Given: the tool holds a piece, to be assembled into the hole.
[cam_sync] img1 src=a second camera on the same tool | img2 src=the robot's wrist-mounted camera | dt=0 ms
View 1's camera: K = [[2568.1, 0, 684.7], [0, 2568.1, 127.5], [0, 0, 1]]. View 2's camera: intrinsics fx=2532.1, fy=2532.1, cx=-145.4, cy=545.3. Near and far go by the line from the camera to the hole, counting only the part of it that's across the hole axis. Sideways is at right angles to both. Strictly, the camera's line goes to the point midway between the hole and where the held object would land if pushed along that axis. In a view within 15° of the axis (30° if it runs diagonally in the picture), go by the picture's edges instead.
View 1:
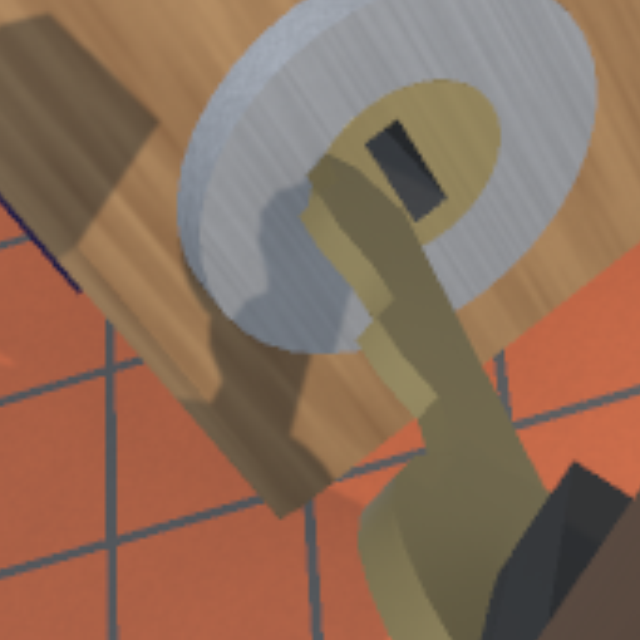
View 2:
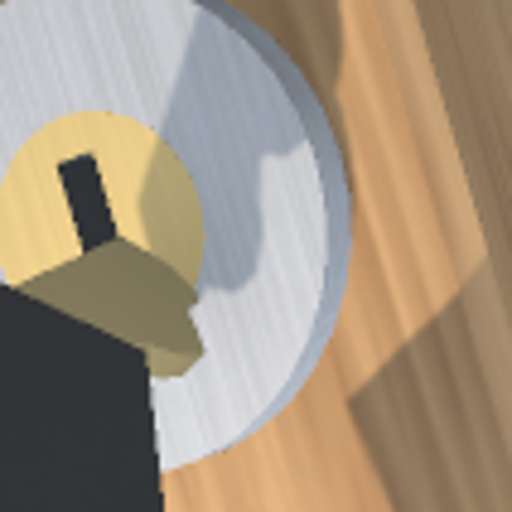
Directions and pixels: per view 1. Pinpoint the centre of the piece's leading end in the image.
(331, 171)

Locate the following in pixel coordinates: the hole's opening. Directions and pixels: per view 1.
(406, 171)

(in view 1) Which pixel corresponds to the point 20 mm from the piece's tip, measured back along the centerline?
(429, 372)

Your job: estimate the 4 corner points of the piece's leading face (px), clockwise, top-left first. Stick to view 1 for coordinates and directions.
(325, 153), (355, 167), (336, 188), (306, 175)

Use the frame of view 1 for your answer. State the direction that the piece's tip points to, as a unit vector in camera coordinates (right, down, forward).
[-0.39, -0.60, 0.70]

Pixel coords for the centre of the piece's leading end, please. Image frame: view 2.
(175, 293)

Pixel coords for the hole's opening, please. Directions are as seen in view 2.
(97, 232)

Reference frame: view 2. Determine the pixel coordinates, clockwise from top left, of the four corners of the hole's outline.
(56, 164), (93, 150), (138, 300), (101, 312)

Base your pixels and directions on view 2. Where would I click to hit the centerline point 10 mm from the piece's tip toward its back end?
(123, 322)

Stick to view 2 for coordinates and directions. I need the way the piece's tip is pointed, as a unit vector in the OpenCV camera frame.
[0.41, -0.25, 0.88]

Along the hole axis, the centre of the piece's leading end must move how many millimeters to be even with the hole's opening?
0 mm

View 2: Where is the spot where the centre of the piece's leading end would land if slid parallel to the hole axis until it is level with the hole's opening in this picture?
(179, 292)

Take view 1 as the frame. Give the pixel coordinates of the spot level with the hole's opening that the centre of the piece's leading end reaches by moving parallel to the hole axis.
(327, 167)

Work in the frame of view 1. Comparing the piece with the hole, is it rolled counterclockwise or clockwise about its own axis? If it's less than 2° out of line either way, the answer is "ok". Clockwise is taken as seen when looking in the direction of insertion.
Counterclockwise

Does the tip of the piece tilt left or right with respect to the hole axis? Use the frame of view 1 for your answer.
Right

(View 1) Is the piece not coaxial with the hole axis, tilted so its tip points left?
No

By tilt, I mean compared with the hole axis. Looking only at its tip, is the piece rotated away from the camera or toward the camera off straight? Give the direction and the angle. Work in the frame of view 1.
Away from the camera, 5.8°

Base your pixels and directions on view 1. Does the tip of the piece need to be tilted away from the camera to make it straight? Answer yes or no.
no

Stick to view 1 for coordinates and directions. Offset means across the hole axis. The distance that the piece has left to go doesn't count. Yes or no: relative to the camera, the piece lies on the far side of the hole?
No

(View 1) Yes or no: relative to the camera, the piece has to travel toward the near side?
No

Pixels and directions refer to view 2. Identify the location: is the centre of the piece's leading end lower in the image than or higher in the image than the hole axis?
Lower

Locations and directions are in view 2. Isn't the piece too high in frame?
No
